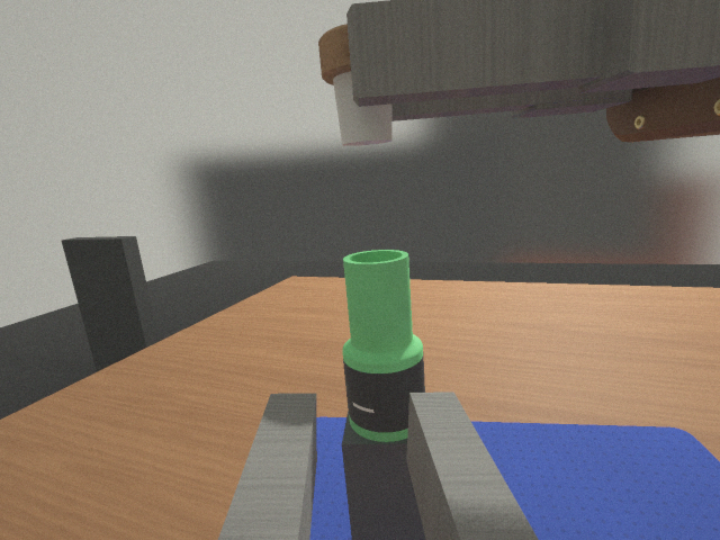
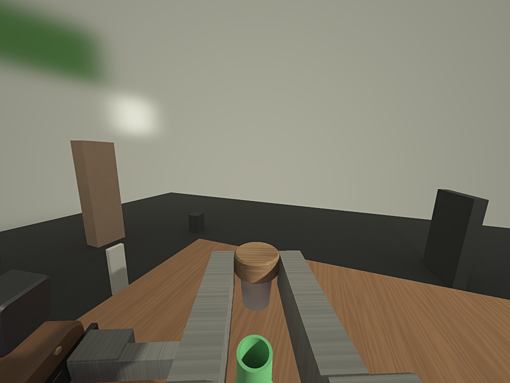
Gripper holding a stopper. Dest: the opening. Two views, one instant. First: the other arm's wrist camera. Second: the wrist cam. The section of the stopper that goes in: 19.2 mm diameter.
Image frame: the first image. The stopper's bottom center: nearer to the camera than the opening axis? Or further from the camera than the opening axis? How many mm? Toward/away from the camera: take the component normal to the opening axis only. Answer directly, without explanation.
0.0 mm
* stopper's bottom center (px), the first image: (367, 143)
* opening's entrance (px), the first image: (375, 256)
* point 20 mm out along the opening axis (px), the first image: (371, 201)
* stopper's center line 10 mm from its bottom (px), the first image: (364, 112)
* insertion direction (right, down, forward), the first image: [0.08, 0.97, 0.24]
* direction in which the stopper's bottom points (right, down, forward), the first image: [0.08, 0.97, 0.24]
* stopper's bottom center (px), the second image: (255, 299)
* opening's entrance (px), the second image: (254, 351)
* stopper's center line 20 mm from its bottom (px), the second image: (256, 271)
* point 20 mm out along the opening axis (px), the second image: (255, 326)
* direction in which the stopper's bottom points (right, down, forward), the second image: [-0.02, 0.98, 0.19]
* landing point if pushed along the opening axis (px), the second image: (254, 351)
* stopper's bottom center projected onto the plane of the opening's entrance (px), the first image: (375, 256)
